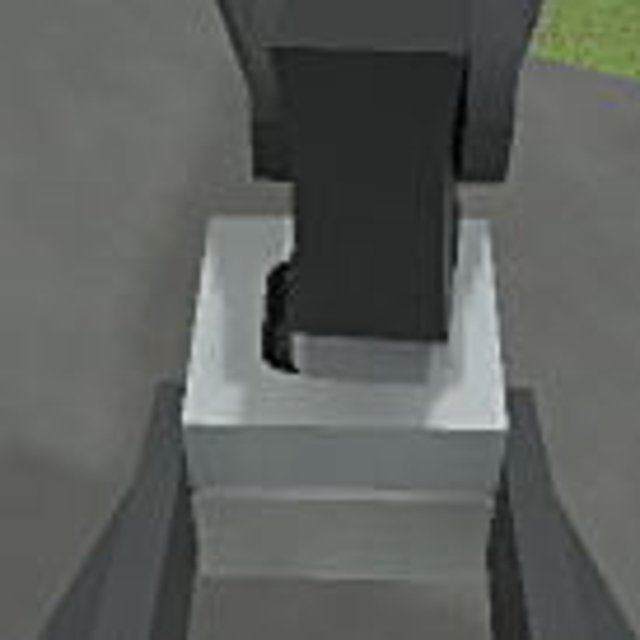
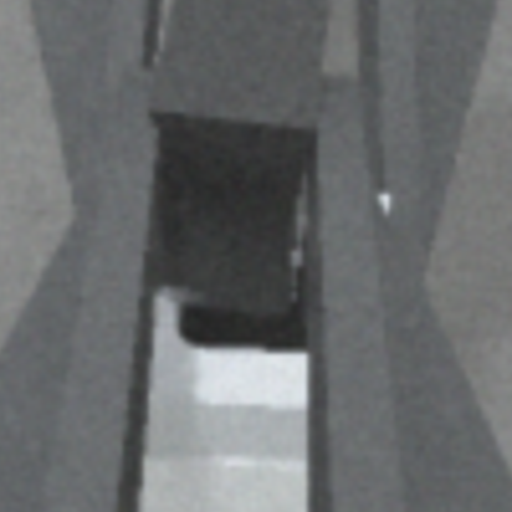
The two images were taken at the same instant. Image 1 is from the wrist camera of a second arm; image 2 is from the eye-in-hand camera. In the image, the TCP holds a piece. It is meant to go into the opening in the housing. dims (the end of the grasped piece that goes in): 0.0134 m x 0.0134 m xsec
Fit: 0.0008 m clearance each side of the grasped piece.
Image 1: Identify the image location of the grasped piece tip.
(375, 335)
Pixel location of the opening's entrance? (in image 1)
(346, 314)
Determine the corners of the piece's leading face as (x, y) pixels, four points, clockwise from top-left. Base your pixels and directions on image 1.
(313, 287), (451, 295), (444, 387), (293, 377)
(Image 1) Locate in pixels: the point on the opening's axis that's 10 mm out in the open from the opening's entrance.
(347, 227)
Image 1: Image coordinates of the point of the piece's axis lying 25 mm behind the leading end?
(379, 69)
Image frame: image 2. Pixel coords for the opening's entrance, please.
(255, 290)
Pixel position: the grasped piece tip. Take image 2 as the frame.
(230, 255)
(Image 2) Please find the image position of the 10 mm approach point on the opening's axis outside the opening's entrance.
(259, 220)
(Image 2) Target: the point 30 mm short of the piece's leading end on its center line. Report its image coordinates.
(245, 41)
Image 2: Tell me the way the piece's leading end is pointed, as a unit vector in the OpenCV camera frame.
[0.00, 0.63, 0.78]
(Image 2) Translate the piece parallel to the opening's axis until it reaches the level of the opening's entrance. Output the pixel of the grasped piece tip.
(230, 262)
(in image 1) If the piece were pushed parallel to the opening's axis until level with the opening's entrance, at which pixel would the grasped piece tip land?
(375, 342)
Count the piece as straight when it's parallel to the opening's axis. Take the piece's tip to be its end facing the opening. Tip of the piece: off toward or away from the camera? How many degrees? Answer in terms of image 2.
Away, 5.7°
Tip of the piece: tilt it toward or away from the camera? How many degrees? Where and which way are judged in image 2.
Toward, 5.7°
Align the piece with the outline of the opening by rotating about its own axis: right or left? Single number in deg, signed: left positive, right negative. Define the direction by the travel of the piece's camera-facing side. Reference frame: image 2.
-5.6
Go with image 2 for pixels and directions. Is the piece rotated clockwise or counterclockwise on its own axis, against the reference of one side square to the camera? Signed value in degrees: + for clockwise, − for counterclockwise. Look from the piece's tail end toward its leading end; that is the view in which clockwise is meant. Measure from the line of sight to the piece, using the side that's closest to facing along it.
4.2
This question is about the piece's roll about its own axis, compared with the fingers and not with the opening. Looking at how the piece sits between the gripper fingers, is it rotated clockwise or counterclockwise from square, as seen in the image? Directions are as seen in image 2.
Clockwise
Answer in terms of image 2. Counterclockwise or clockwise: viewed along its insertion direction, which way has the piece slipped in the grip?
It has slipped clockwise in the grip.
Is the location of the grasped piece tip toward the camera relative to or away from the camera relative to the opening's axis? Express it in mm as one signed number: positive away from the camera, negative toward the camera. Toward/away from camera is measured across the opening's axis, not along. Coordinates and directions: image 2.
3.5
